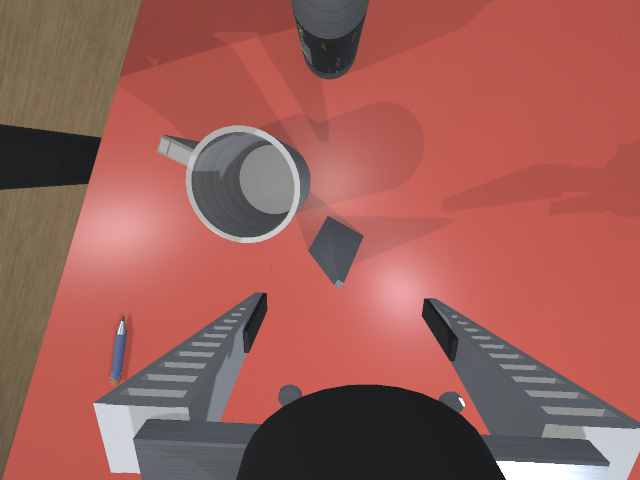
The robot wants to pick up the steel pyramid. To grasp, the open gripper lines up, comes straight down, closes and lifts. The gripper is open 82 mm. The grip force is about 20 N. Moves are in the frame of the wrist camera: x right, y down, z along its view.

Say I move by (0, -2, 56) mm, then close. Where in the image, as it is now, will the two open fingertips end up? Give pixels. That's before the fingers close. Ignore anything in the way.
(282, 281) and (393, 285)

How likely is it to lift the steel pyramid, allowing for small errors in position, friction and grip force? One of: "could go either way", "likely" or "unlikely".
unlikely

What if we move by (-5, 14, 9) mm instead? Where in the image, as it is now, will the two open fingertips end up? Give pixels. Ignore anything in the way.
(261, 321) and (406, 327)
